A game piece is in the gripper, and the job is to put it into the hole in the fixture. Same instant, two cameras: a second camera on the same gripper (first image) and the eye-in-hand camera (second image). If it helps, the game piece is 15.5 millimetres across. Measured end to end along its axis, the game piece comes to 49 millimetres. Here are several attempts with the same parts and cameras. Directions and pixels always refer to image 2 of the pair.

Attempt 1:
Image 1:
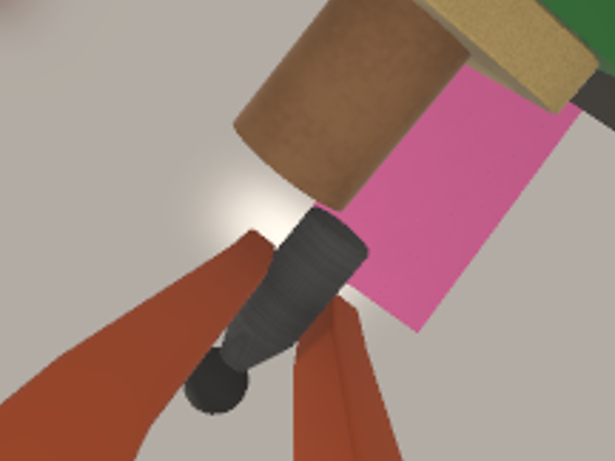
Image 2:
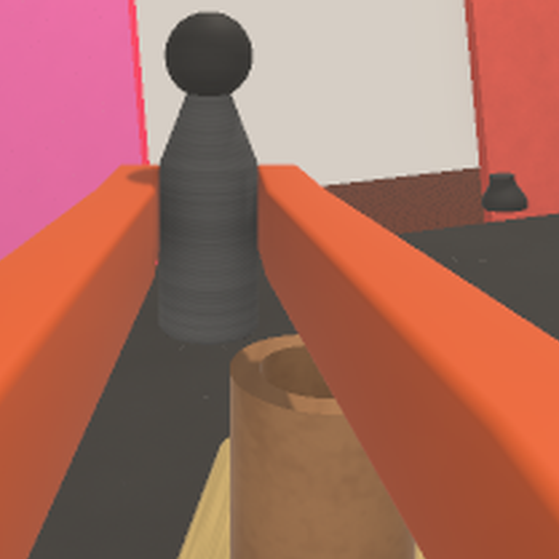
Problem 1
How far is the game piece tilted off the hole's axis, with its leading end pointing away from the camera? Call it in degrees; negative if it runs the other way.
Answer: 0
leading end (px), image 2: (208, 326)
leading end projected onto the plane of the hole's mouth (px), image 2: (208, 355)
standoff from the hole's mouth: 5 mm

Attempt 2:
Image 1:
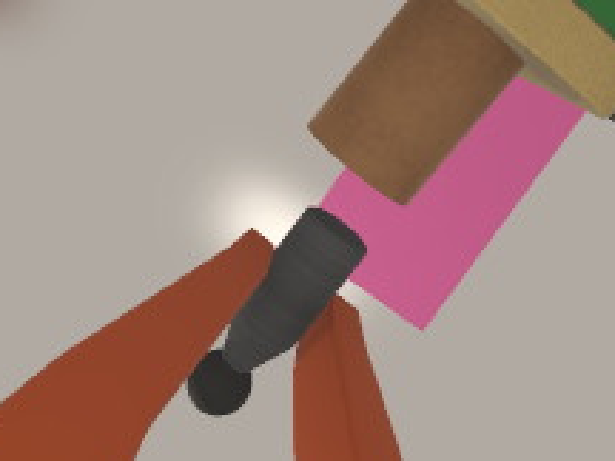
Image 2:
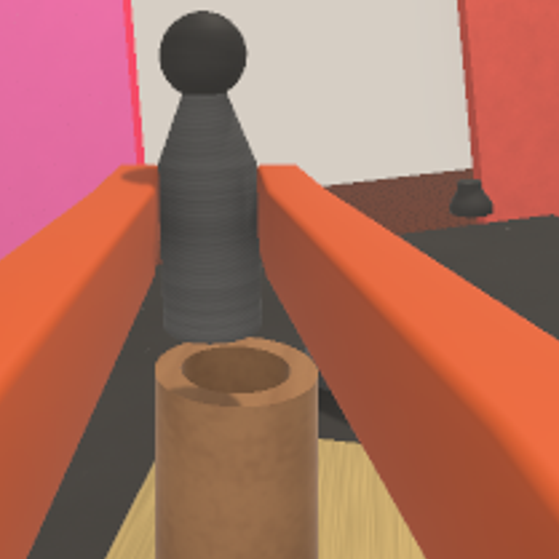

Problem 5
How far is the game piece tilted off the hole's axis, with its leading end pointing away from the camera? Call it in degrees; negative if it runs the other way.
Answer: -1
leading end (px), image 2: (212, 326)
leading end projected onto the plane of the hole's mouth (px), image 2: (212, 398)
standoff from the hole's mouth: 11 mm
